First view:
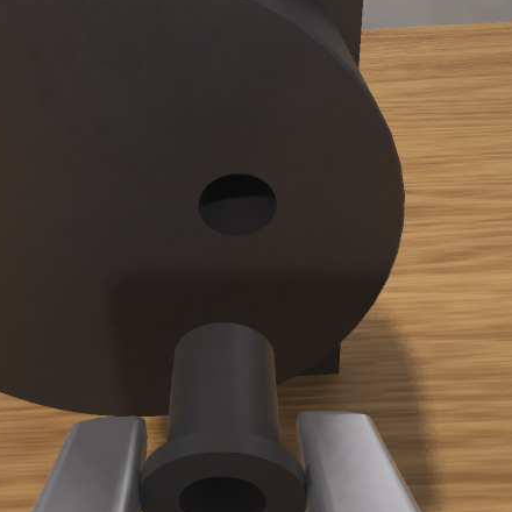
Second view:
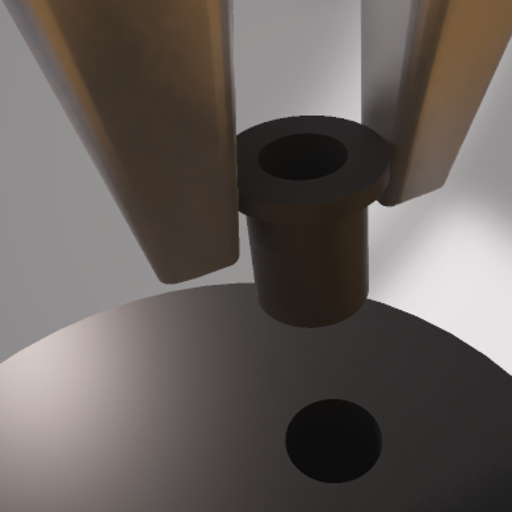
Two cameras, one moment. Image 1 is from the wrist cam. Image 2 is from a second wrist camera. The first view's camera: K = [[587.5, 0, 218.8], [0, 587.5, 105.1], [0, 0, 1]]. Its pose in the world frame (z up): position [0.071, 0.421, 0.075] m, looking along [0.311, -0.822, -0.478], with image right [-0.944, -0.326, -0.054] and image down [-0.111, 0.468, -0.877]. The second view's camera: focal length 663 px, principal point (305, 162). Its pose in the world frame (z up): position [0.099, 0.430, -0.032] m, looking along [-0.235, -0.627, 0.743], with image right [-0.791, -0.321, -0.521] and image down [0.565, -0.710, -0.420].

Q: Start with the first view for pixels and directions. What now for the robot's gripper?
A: Move the held spacer 2.9 mm to the right and 0.8 mm toward the viewer. Then push it straight in.
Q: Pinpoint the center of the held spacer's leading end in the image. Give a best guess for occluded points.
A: (224, 357)
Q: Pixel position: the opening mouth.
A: (237, 205)
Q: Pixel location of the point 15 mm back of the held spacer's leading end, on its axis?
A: (222, 488)
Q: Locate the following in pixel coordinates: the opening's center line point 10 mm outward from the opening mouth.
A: (240, 248)
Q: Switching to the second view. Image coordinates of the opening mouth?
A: (333, 438)
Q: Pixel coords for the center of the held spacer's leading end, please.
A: (312, 286)
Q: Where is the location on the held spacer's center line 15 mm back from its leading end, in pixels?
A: (303, 167)
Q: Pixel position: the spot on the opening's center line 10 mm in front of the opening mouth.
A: (332, 385)
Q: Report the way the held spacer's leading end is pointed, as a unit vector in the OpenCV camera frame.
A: [0.06, 0.85, 0.52]
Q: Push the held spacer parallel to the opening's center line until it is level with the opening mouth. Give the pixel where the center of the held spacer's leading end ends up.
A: (318, 453)
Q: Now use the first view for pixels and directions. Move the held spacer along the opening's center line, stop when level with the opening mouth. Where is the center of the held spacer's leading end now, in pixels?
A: (220, 210)
